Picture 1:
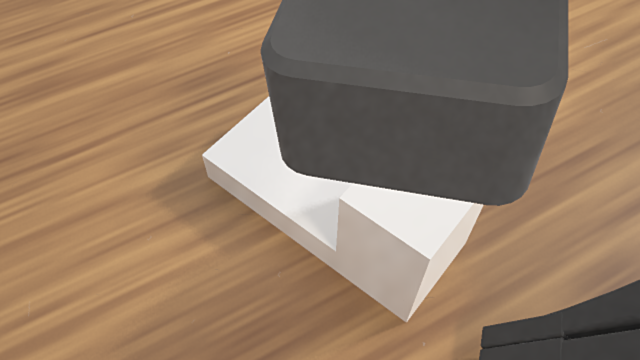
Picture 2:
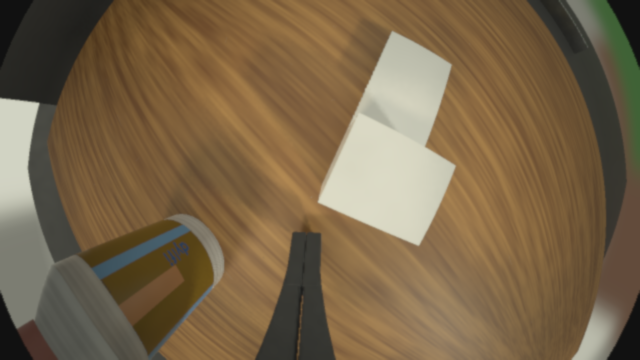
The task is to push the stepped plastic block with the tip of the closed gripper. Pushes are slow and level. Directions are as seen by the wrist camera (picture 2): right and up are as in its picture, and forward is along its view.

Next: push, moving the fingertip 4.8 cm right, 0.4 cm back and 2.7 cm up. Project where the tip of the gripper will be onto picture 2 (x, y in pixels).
(398, 188)

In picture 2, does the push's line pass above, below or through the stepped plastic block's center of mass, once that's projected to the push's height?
Below it

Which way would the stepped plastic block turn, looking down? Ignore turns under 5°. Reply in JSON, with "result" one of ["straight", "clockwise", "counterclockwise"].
{"result": "counterclockwise"}

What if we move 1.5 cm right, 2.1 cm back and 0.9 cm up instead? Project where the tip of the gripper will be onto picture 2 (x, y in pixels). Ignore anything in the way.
(340, 231)

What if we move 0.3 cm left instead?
(301, 239)
